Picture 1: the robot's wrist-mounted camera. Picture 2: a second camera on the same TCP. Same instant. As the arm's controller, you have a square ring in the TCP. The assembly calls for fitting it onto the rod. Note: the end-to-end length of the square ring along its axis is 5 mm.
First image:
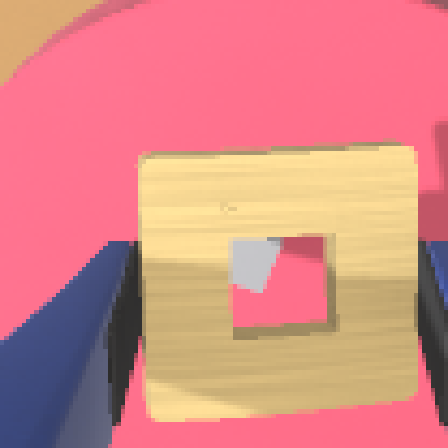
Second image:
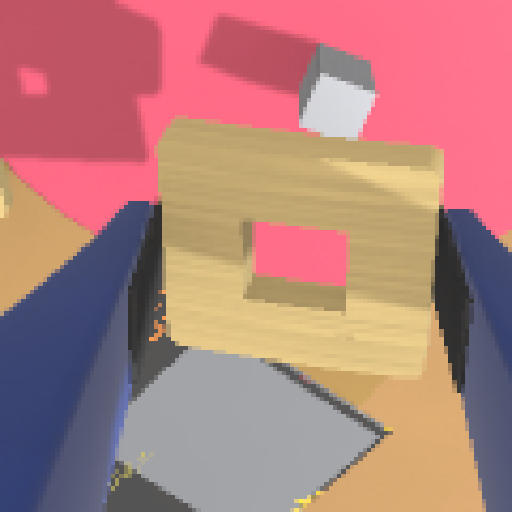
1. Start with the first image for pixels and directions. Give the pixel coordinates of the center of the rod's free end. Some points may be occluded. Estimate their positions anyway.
[243, 260]
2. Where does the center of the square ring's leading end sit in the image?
[275, 276]
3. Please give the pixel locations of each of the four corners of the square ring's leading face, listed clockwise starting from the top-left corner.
[136, 151], [402, 139], [404, 384], [145, 407]
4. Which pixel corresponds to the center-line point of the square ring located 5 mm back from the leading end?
[284, 287]
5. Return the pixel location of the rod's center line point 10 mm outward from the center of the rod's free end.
[241, 292]
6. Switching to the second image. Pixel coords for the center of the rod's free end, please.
[337, 109]
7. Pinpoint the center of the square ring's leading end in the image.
[303, 242]
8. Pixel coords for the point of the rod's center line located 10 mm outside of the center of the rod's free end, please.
[340, 135]
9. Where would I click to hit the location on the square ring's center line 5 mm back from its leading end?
[294, 267]
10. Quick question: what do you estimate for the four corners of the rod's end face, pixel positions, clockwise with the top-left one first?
[321, 72], [377, 93], [353, 146], [298, 125]
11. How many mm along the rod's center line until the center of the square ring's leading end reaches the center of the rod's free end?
23.3 mm
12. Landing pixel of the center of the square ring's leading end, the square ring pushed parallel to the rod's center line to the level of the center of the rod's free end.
[302, 168]
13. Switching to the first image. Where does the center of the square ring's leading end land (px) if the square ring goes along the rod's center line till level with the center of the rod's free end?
[276, 202]
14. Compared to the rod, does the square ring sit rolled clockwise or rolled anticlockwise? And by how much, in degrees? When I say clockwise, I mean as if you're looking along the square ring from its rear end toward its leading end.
20° anticlockwise
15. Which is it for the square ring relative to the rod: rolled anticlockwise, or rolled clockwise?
anticlockwise
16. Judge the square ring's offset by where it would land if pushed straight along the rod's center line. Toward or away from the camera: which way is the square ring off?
Toward the camera
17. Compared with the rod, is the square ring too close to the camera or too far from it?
Too close
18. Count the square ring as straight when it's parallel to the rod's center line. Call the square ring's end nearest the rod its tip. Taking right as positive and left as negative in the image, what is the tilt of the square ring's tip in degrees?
-11°
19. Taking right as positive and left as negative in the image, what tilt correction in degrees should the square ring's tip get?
11°
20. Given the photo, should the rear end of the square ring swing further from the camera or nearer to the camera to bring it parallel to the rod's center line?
further
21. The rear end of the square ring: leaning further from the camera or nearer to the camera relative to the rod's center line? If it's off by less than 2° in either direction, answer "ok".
nearer
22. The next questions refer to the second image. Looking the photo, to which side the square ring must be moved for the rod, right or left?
Right
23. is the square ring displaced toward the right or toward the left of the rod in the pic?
toward the left
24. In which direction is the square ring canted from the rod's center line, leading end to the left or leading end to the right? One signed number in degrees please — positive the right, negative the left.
13
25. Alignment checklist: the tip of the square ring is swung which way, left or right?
right
